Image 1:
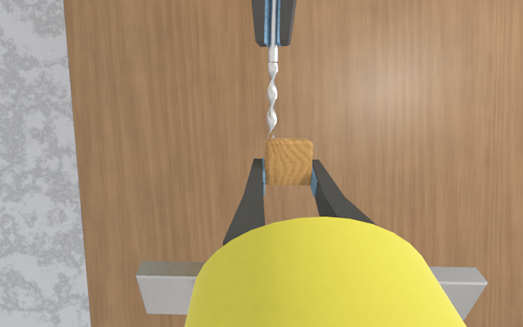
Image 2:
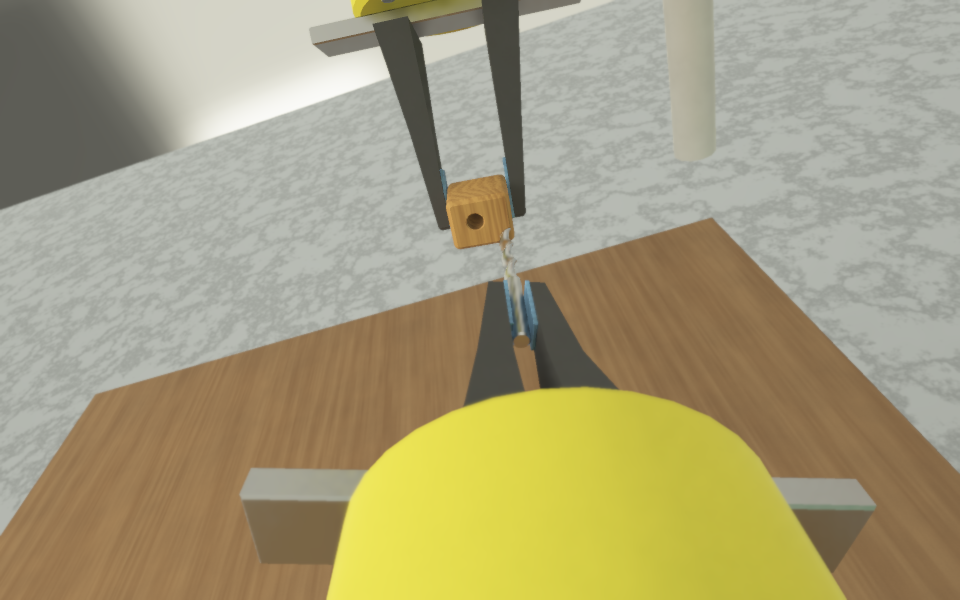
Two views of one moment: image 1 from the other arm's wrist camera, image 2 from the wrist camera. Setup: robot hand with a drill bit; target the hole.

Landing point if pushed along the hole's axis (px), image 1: [271, 138]
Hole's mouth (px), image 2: [475, 222]
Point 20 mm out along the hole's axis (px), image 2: [476, 246]
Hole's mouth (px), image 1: [291, 139]

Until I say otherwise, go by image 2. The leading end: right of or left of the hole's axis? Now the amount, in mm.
10 mm right
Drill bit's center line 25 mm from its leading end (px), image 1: [272, 87]
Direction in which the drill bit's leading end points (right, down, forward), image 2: [0.00, -0.53, 0.85]

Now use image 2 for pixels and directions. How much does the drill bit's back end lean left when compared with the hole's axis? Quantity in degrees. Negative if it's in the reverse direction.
0.0
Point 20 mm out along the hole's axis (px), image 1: [293, 97]
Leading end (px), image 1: [271, 137]
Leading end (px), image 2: [505, 232]
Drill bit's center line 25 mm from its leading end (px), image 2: [509, 264]

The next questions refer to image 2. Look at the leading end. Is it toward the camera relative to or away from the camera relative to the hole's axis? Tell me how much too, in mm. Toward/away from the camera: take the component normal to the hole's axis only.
5 mm away

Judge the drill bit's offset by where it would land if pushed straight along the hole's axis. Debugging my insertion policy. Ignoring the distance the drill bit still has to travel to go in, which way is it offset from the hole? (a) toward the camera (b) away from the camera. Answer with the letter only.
b
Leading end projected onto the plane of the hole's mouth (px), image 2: [505, 232]
